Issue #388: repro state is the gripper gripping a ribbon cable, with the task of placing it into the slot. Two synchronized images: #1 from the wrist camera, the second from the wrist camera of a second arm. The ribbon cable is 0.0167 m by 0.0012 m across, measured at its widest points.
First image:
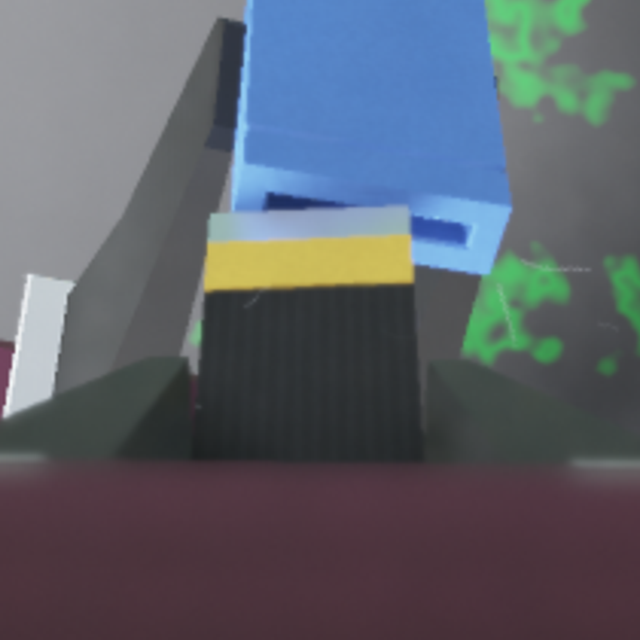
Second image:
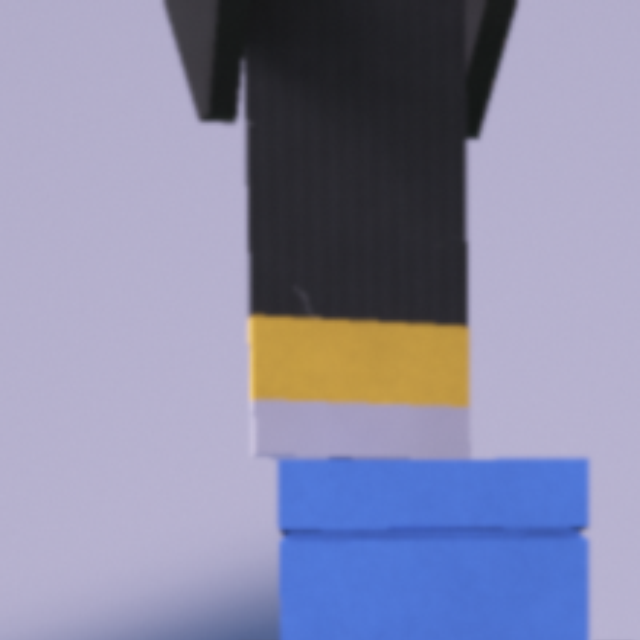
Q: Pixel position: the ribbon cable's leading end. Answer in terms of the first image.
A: (309, 215)
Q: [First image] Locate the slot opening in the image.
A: (369, 220)
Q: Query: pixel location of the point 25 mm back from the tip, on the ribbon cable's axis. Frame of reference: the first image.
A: (307, 419)
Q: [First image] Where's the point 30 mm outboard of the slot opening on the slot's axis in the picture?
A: (377, 473)
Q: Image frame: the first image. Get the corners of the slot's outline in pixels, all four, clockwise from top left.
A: (268, 194), (473, 227), (466, 246), (264, 214)
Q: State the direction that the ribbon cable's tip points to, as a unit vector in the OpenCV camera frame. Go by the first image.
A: [0.01, -0.73, 0.69]
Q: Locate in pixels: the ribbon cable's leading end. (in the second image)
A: (363, 458)
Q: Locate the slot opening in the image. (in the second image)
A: (431, 465)
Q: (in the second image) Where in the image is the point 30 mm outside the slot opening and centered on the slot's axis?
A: (426, 51)
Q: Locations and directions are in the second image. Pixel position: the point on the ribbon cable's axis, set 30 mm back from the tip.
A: (356, 45)
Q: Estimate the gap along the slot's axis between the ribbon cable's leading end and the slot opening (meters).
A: 0.0005 m
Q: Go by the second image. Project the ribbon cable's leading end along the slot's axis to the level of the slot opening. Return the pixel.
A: (363, 465)
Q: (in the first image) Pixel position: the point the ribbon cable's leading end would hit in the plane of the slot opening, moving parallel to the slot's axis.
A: (309, 211)
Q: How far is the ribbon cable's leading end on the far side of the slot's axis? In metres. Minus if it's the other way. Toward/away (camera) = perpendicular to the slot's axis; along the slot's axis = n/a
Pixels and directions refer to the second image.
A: -0.0002
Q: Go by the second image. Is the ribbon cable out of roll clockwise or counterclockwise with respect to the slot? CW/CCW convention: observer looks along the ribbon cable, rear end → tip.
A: Counterclockwise
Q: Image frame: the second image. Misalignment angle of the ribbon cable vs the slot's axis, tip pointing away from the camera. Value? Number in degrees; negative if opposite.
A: 0
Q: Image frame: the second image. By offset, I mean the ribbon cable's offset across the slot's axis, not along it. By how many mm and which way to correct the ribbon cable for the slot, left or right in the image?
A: 5.1 mm right
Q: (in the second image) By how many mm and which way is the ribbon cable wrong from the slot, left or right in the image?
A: 5.1 mm left
